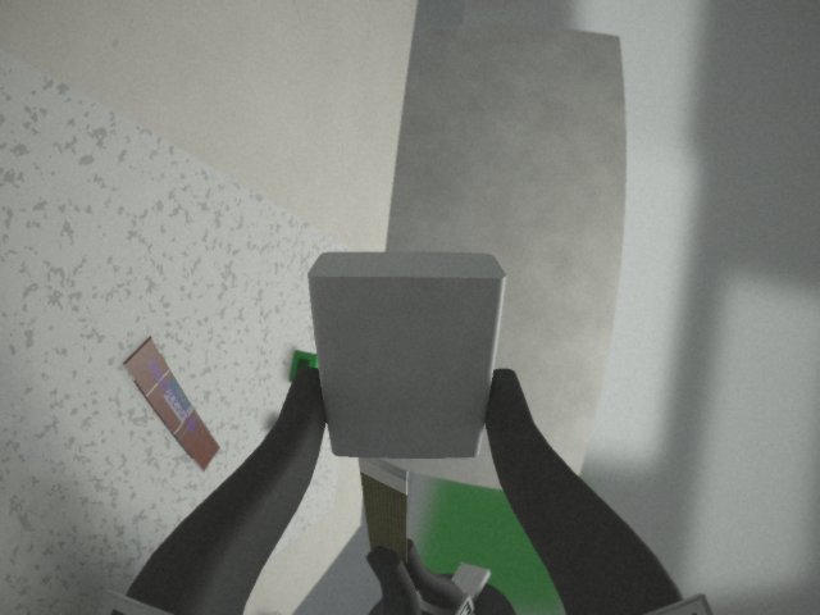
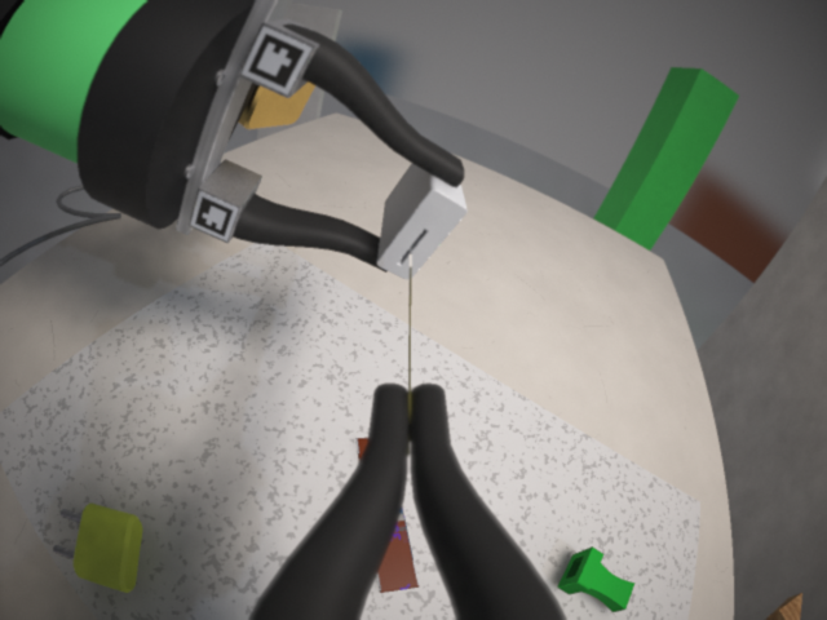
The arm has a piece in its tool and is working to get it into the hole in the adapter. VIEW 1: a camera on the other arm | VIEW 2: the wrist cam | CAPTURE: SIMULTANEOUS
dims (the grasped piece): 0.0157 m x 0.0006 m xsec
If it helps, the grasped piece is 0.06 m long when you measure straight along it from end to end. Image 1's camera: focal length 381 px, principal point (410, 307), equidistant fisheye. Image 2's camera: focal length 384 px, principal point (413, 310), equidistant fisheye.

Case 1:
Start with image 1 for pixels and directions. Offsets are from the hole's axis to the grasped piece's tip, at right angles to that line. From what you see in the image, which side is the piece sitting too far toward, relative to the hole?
The left
